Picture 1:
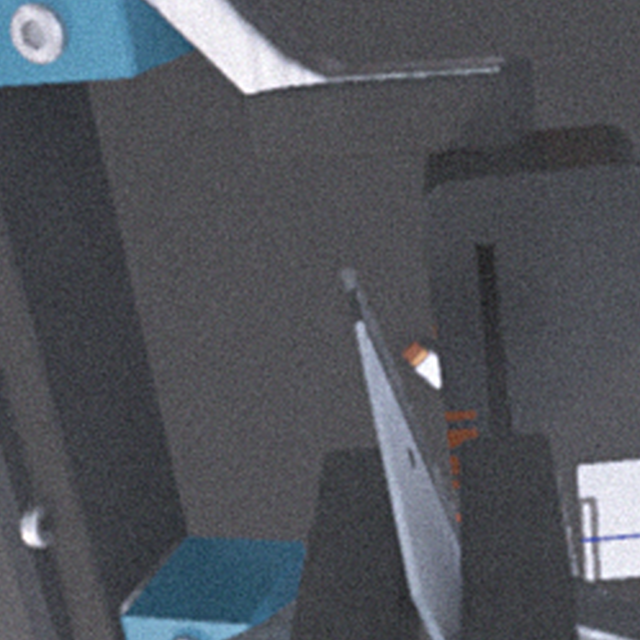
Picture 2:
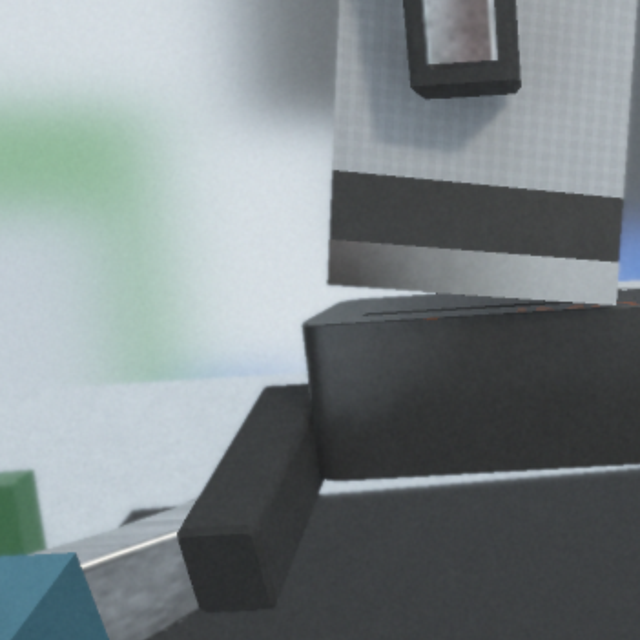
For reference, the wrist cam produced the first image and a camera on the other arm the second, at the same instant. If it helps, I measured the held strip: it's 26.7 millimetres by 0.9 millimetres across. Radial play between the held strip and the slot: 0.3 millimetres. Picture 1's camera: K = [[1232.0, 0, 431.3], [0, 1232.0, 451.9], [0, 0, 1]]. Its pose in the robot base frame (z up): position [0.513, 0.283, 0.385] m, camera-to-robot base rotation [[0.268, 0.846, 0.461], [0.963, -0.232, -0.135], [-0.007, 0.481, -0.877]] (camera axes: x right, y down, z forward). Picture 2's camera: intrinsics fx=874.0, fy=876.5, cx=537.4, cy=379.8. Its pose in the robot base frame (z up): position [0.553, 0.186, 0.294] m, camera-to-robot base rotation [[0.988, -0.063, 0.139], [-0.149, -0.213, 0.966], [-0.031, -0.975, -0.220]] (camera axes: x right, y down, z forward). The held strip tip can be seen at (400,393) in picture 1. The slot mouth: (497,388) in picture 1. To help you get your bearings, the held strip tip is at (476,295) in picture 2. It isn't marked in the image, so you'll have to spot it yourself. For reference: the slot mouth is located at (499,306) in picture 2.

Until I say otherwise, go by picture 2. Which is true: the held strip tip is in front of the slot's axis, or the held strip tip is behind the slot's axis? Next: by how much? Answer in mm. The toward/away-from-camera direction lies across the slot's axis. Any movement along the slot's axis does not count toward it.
8.6 mm in front
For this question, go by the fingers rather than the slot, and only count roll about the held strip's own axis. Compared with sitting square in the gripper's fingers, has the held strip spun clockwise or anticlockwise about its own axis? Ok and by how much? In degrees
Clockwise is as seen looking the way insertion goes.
13 deg anticlockwise
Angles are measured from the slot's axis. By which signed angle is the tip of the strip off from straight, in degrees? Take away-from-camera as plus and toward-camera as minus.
-8°
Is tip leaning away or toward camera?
toward
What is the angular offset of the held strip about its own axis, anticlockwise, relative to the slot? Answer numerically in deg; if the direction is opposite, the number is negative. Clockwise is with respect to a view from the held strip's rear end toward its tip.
14
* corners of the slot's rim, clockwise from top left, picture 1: (475,247), (493,245), (516,515), (500,516)
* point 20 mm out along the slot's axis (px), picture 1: (506,491)
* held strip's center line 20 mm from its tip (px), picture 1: (433,522)
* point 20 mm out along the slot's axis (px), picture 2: (483,101)
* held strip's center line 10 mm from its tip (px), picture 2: (482,185)
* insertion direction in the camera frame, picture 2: [0.06, 0.97, 0.22]
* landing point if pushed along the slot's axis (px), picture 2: (478,320)
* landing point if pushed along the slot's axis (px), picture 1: (401,383)
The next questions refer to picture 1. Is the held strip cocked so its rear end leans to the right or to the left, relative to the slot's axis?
right
